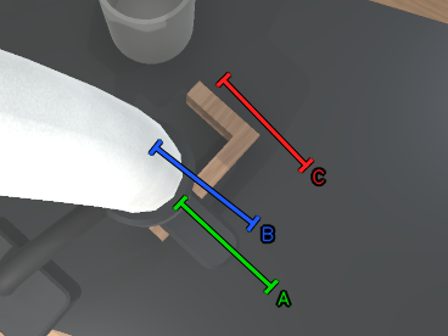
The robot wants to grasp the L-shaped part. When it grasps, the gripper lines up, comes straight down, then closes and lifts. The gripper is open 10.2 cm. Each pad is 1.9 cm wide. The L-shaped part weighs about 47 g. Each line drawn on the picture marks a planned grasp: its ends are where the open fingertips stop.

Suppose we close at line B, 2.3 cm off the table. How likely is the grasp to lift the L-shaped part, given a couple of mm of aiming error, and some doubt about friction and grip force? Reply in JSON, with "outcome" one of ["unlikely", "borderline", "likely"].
{"outcome": "likely"}
